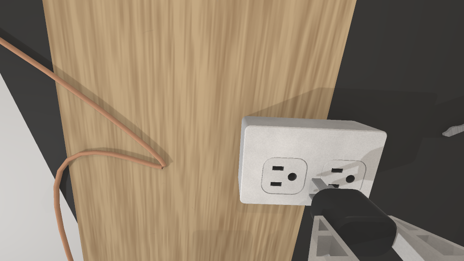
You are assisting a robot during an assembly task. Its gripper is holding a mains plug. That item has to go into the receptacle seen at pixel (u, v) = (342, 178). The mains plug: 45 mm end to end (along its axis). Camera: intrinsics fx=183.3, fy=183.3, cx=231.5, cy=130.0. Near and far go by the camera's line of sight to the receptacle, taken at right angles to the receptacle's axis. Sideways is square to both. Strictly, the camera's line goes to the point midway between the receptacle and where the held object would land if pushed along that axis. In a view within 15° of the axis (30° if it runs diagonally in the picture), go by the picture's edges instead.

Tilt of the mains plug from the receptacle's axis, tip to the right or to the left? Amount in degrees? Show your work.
Tip at (321, 186)
30 mm back along its center line: (346, 217)
If it were straight, that would be at (347, 217)
The difference has a component of 0.5 px to the left
At about 1.8 px/mm, that's 0.5 / 1.8 = 0.3 mm
Its rear end leans asin(0.3 / 30) = 1° that way, so its tip points to the right
Final answer: right, 1 degree

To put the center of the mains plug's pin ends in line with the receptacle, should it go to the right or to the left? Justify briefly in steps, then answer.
Tip at (321, 186), receptacle at (342, 178)
Gap along the axis ≈ 2.1 mm
Pushed straight in, it lands at (320, 185)
Its miss has a component of 20.6 px to the left
Scale that way ≈ 1.41 px/mm
Offset = 20.6 / 1.41 = 14.6 mm
Final answer: right

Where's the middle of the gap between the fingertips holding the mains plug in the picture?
(351, 223)

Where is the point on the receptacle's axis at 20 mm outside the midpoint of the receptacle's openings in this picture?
(361, 195)

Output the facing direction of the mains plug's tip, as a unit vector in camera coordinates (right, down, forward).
[0.00, -0.28, 0.96]

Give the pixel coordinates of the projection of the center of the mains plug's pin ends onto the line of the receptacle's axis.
(343, 180)
